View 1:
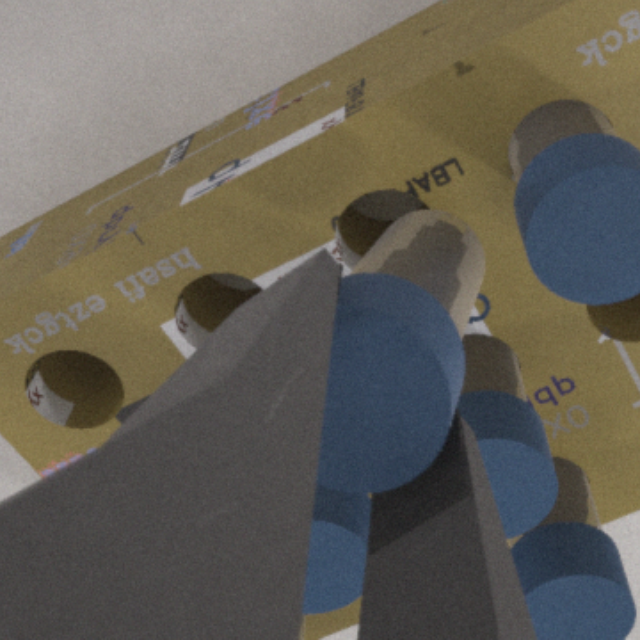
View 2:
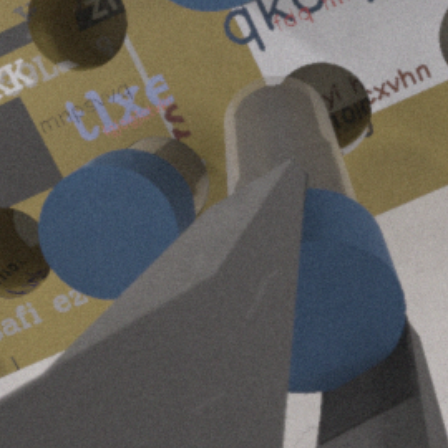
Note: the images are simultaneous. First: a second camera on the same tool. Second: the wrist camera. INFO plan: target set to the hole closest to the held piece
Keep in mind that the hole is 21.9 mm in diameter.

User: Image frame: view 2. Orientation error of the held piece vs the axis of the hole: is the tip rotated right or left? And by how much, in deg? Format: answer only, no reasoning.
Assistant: left, 11°
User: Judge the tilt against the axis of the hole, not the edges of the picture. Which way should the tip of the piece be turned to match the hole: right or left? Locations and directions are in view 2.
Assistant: Right
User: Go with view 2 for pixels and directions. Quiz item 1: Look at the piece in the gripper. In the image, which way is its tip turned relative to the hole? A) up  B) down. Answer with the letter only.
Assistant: A
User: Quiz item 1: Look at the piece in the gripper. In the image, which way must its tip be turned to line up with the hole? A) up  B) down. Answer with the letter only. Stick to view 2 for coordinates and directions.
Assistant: B
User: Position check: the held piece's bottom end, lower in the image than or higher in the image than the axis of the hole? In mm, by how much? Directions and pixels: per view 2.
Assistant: lower, 0.3 mm
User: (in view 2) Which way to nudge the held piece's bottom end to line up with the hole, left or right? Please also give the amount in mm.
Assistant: right, 8.6 mm
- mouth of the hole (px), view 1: (387, 237)
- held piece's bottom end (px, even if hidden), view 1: (431, 261)
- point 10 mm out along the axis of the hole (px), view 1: (387, 260)
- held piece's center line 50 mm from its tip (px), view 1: (378, 353)
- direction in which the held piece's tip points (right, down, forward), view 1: [0.18, -0.22, 0.96]
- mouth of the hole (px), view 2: (321, 111)
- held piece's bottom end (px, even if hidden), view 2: (276, 122)
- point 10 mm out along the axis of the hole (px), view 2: (318, 119)
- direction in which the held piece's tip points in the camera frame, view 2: [-0.17, -0.41, 0.89]
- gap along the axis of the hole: 11.9 mm
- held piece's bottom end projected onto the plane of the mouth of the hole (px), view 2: (282, 112)
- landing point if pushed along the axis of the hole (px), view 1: (428, 233)
